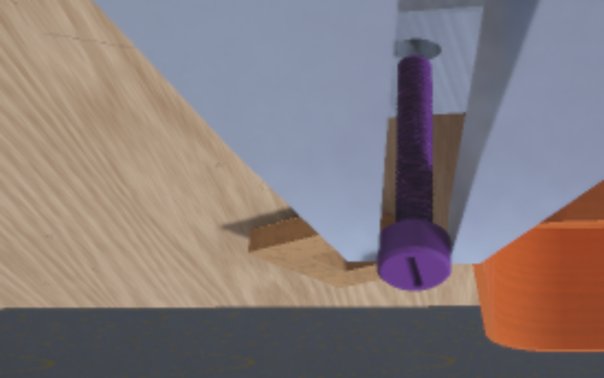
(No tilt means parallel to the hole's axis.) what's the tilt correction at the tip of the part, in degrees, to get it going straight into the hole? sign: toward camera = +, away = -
+18°
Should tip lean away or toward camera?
toward
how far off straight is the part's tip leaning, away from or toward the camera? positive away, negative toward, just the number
+18°
